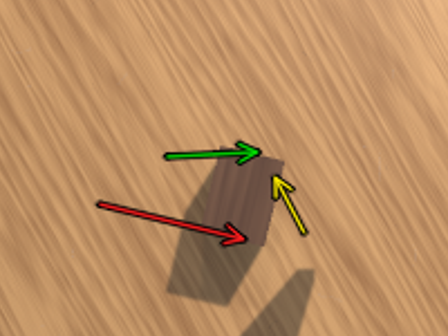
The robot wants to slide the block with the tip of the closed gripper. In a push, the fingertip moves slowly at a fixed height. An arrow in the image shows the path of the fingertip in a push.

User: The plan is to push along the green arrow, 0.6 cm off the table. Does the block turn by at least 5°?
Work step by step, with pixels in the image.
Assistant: The push goes from (166, 156) to (256, 152).
In the image, it goes mostly right.
The center of mass is at (242, 197).
The push's line passes above the center of mass.
Pushing right, above the center of mass, turns it clockwise.
Answer: Yes.
